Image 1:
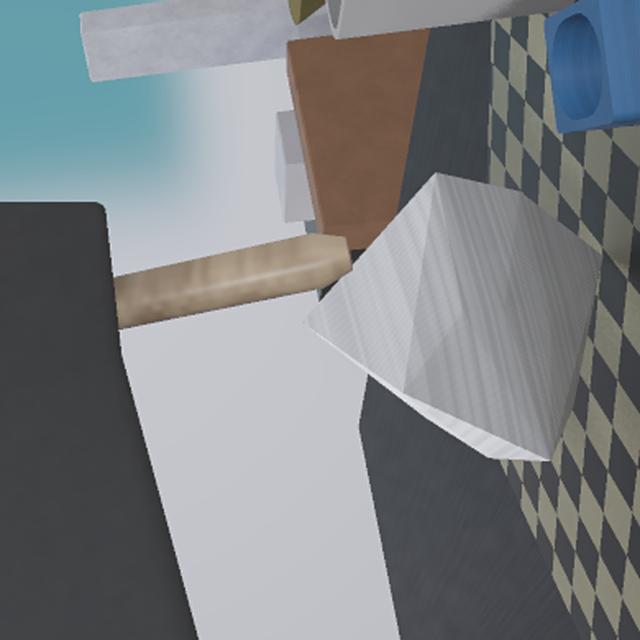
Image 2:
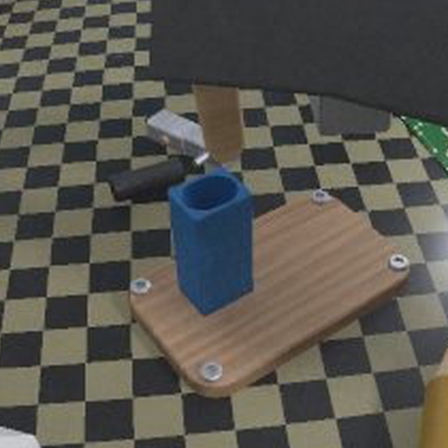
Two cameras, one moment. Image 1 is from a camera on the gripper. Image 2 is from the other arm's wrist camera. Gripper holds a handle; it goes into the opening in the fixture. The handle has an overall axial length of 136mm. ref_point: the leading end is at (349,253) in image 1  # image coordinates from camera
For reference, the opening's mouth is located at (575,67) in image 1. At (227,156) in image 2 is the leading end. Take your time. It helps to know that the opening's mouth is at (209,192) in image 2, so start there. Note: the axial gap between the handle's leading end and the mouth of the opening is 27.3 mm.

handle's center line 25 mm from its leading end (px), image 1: (160,293)
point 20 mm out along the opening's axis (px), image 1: (400,88)
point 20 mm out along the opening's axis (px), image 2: (206,130)
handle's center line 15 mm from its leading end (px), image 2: (219,109)
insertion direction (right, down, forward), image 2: [-0.04, 0.74, 0.67]
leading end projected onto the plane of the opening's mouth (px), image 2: (231,244)
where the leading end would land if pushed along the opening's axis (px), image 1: (576,231)
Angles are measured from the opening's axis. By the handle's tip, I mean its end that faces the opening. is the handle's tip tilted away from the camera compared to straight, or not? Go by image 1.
no
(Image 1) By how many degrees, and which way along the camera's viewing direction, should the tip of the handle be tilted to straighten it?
10° away from the camera
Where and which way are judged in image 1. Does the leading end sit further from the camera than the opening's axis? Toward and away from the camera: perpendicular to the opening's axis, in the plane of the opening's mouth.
yes
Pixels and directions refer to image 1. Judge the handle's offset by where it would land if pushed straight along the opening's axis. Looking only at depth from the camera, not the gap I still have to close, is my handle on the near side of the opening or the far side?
It's on the far side.
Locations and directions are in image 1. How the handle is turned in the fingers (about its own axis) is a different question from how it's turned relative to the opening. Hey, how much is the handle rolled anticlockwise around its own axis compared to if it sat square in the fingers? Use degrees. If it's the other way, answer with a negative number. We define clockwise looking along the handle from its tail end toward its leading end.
14
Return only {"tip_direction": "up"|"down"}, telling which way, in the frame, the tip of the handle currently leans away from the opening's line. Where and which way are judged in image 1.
{"tip_direction": "up"}
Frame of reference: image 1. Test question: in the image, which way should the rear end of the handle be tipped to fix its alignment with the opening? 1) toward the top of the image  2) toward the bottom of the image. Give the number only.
1
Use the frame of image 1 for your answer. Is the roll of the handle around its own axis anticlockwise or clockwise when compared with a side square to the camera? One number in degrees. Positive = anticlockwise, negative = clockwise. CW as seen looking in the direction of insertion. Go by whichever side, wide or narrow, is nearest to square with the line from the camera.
-26
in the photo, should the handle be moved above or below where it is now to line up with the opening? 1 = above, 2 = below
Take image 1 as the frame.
1
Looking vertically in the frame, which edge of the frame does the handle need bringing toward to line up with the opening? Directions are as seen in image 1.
The top edge
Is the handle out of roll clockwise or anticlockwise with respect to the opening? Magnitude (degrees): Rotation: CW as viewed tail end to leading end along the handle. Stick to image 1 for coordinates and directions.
clockwise, 23°
